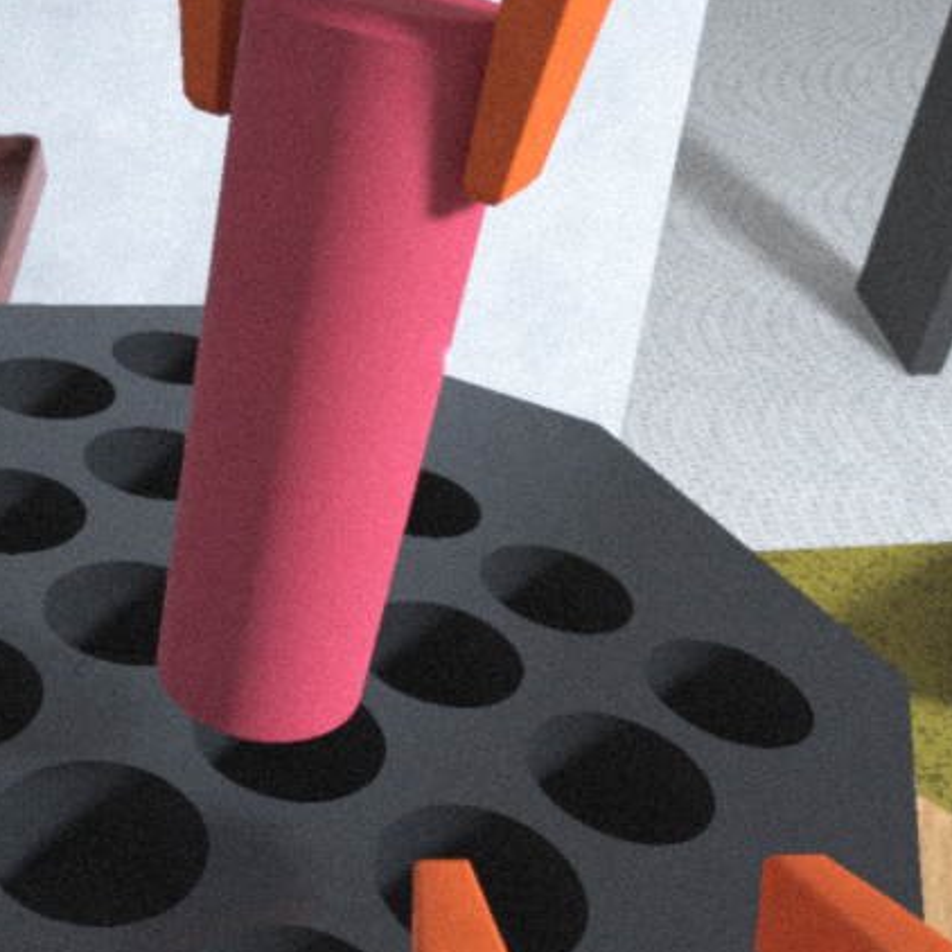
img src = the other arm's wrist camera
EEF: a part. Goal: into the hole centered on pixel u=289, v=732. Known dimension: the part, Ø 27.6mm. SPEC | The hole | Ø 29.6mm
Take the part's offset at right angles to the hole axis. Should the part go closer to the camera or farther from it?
Farther
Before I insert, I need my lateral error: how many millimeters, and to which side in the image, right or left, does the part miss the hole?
5.9 mm, left
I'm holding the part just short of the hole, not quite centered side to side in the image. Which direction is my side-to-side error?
Leftward.
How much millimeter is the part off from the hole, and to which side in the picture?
5.9 mm to the left
